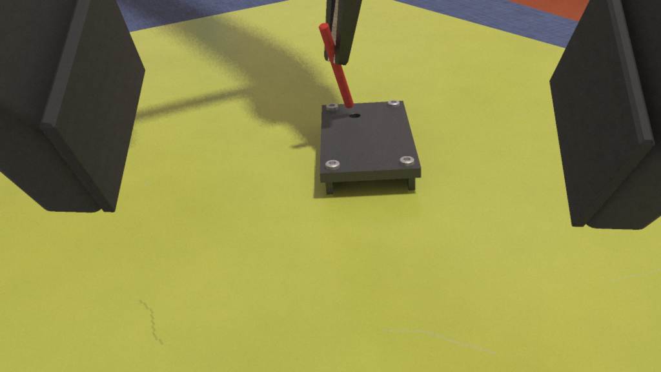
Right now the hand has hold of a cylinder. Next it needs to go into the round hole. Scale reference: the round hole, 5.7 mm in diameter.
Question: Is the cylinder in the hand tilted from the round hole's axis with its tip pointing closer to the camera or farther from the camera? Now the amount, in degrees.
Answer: 17° farther

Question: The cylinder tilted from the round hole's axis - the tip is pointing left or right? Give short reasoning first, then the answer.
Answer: Tip at (349, 105)
30 mm back along its center line: (334, 58)
If it were straight, that would be at (347, 47)
The difference has a component of 13.3 px left
At about 2.11 px/mm, that's 13.3 / 2.11 = 6.3 mm
Its tail end leans asin(6.3 / 30) = 12° that way, so its tip points right
Answer: right
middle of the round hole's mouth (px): (354, 115)
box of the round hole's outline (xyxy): [349, 113, 360, 117]
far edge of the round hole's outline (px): (354, 113)
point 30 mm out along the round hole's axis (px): (352, 58)
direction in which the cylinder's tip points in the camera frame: [0.27, 0.66, 0.70]
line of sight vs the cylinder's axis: 52°
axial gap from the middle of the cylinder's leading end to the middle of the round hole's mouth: 5.1 mm
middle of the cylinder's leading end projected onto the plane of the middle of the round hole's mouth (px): (350, 115)
